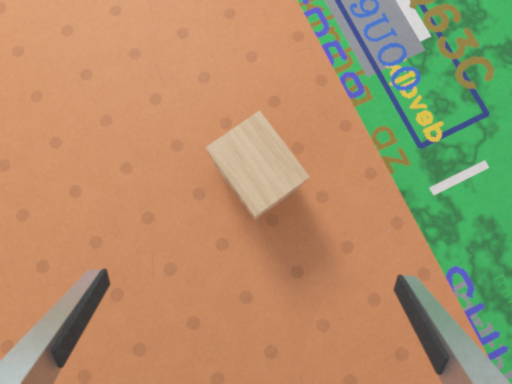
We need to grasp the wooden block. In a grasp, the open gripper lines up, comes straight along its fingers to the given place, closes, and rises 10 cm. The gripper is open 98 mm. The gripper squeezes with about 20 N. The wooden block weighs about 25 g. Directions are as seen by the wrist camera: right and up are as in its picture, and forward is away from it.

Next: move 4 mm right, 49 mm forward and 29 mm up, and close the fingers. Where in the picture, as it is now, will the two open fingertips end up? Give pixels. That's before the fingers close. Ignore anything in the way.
(162, 190) and (360, 194)

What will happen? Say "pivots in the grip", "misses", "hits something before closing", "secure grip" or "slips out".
slips out

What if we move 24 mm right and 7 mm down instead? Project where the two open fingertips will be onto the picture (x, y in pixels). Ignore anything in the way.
(178, 297) and (463, 303)

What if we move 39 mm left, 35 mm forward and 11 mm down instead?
(58, 280) and (275, 284)

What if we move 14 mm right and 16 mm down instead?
(149, 323) and (435, 328)

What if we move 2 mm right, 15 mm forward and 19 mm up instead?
(133, 216) and (384, 221)

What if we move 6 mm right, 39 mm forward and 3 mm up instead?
(159, 247) and (370, 251)

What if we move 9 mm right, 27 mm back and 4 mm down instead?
(95, 318) and (473, 325)
